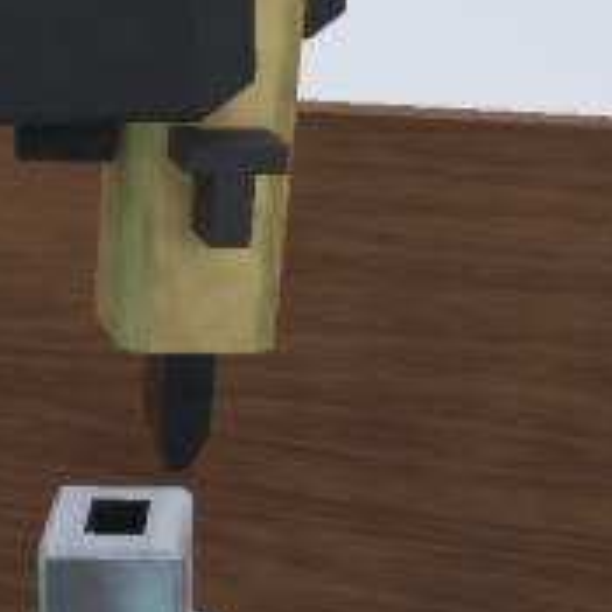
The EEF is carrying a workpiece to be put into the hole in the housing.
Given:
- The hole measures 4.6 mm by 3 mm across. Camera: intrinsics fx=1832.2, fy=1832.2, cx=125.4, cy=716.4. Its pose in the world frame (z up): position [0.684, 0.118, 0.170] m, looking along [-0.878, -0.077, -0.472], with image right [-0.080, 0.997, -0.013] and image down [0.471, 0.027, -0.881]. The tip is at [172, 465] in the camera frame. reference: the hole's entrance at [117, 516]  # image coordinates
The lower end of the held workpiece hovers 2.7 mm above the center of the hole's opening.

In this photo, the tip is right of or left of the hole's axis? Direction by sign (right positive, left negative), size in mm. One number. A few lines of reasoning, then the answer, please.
Tip at [172, 465], hole at [117, 516]
Gap along the axis ≈ 2.7 mm
Pushed straight in, it lands at [172, 516]
Its miss has a component of 55.4 px right
Scale that way ≈ 20.15 px/mm
Offset = 55.4 / 20.15 = 2.7 mm
Answer: 2.7
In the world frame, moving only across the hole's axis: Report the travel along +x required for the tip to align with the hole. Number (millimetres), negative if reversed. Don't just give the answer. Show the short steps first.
Move right ≈ -2.8 mm, along [-0.07, 1.00, 0.00]
Move farther from the camera ≈ 0.1 mm, along [-1.00, -0.07, 0.00]
x: -2.8 × -0.07 + 0.1 × -1.0 = 0.1 mm
Answer: 0.1
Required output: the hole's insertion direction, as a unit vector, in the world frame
[0.00, 0.00, -1.00]
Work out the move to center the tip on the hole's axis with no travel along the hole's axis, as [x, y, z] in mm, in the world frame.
[0.1, -2.7, 0.0]
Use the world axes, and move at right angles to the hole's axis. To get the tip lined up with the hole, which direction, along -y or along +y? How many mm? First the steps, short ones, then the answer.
Move right ≈ -2.8 mm, along [-0.07, 1.00, 0.00]
Move farther from the camera ≈ 0.1 mm, along [-1.00, -0.07, 0.00]
y: -2.8 × 1.0 + 0.1 × -0.07 = -2.8 mm
Answer: -y, 2.8 mm
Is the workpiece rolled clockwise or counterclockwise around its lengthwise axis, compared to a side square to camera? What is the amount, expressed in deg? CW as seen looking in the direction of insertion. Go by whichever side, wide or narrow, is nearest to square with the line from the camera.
Counterclockwise, 13 degrees
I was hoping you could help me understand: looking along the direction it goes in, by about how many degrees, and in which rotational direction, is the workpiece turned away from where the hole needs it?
15° counterclockwise
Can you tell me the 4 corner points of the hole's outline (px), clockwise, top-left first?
[92, 498], [150, 499], [144, 535], [82, 533]
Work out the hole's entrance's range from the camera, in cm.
9.2 cm
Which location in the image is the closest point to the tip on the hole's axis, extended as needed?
[116, 465]
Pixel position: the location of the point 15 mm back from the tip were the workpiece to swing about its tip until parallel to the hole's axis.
[172, 150]
